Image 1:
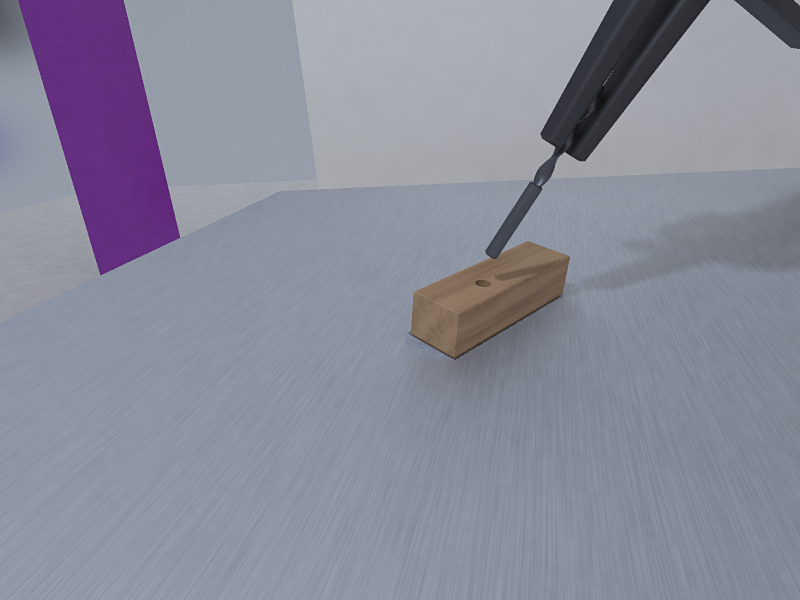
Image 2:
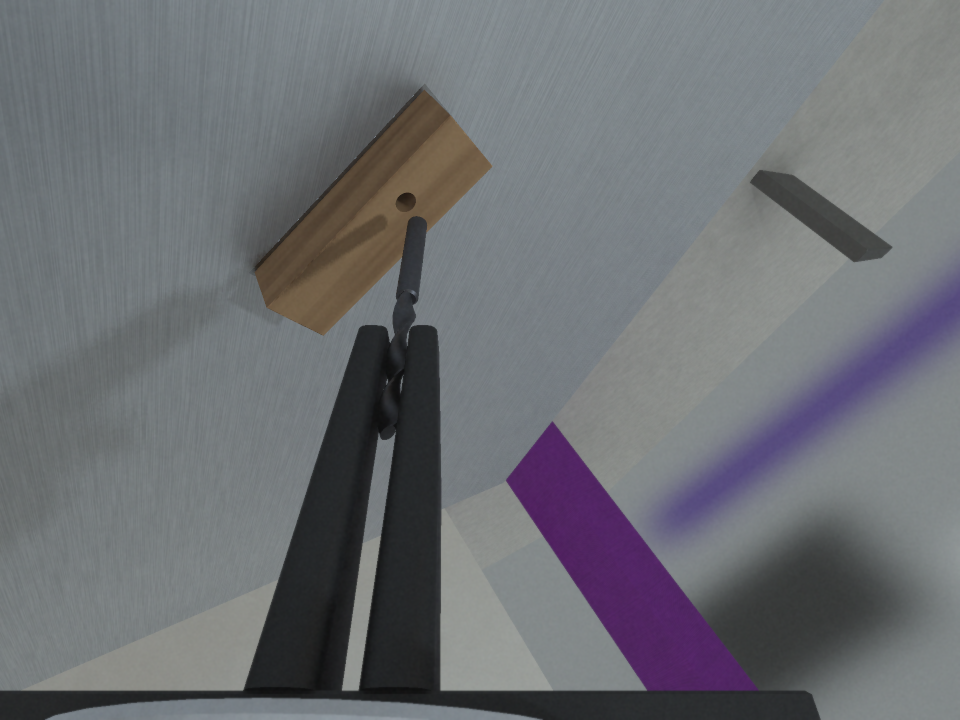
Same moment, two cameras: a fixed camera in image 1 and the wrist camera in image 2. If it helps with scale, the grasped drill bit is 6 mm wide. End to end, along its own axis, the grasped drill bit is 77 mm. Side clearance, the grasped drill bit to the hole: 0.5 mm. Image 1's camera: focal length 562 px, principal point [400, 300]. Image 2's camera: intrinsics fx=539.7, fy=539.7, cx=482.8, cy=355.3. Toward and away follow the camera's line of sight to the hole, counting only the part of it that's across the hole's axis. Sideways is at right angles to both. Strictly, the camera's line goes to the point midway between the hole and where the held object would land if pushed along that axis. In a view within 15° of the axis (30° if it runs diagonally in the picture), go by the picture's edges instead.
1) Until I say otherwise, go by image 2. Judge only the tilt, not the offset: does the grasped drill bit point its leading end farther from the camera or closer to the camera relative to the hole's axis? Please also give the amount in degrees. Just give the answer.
12.5° farther
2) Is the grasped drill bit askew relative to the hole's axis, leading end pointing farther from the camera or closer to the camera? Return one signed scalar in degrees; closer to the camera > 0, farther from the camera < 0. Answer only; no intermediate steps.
-12.5
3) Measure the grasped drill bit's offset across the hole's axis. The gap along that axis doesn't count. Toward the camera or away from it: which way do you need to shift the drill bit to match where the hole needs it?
Away
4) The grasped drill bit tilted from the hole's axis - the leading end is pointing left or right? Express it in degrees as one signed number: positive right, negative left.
23.6
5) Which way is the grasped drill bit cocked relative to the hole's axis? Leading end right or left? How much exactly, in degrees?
23.6° right
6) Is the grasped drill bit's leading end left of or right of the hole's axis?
left
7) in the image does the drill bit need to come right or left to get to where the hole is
right
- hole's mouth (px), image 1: [483, 283]
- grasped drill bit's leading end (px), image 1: [490, 255]
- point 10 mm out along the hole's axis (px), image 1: [485, 262]
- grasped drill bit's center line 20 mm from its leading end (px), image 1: [516, 215]
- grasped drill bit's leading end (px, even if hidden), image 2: [417, 223]
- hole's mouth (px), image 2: [405, 202]
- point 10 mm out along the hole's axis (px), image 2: [417, 218]
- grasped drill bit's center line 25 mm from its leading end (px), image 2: [410, 275]
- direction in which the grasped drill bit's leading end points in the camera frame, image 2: [0.00, -0.74, 0.67]
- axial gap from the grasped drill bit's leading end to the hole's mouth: 13.5 mm
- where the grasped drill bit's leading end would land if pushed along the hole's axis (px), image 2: [401, 201]
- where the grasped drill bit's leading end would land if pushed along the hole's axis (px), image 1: [486, 284]
